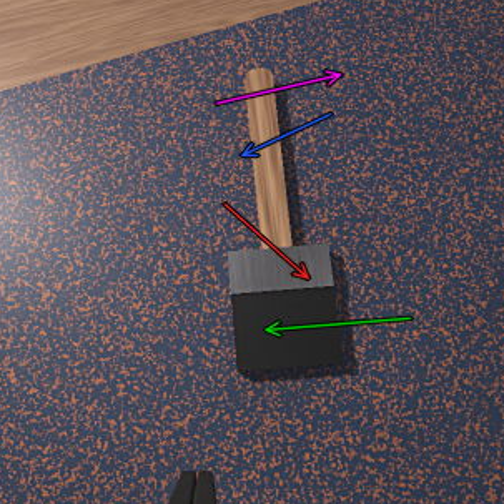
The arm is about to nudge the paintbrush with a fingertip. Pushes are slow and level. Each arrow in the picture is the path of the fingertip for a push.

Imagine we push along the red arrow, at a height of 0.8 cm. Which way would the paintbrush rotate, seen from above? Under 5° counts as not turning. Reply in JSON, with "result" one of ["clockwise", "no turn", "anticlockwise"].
{"result": "no turn"}
